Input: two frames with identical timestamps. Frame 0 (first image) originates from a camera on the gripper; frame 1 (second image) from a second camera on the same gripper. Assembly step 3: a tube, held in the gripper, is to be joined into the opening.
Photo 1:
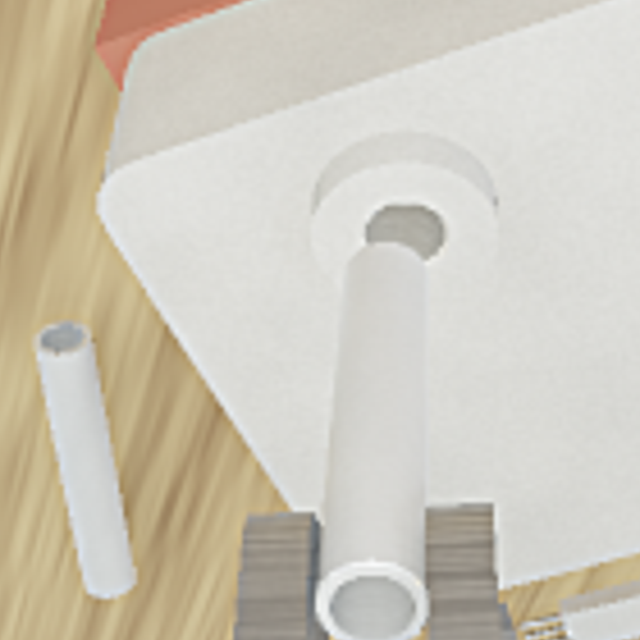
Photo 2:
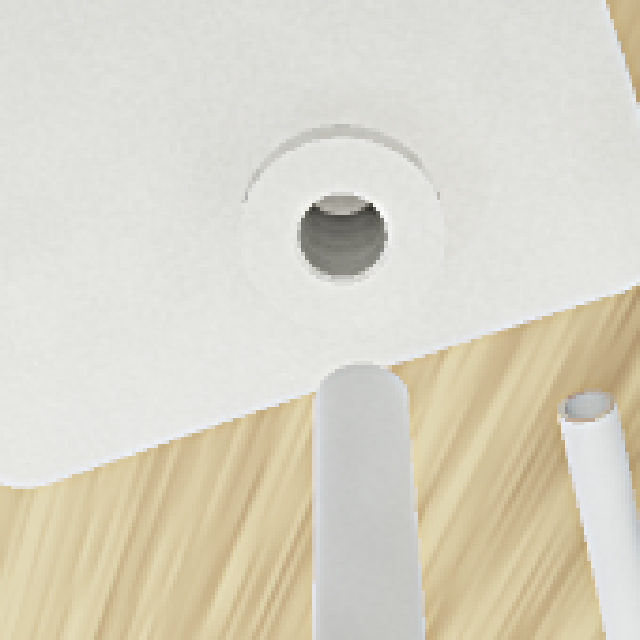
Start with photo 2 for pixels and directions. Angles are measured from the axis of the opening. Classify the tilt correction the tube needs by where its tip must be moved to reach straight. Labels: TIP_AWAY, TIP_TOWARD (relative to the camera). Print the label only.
TIP_AWAY

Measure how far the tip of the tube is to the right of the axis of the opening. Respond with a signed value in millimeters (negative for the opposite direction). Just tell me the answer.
1.2

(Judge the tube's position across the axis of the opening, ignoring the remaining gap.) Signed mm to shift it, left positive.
1.2 mm

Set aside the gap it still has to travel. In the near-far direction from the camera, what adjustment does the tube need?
Move it nearer the camera.

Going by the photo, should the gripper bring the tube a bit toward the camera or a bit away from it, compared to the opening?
A bit toward the camera, 9.3 mm.

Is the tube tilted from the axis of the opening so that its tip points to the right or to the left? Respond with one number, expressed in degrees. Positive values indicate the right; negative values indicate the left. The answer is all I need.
0.0

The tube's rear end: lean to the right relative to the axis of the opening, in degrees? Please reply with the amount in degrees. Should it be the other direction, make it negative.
0.0

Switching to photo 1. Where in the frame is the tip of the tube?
(386, 280)

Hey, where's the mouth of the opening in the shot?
(405, 237)

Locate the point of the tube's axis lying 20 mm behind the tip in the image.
(381, 399)

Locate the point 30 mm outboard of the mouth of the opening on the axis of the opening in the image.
(406, 451)

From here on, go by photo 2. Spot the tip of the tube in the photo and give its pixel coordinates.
(361, 401)

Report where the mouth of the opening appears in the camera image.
(342, 237)

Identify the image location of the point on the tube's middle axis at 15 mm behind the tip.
(365, 516)

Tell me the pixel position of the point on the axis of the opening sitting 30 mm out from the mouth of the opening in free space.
(345, 357)

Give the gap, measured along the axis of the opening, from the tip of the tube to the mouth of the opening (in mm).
17.3

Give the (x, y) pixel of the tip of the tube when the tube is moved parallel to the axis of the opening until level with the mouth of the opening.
(358, 328)

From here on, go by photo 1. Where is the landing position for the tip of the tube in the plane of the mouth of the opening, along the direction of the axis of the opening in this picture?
(387, 166)
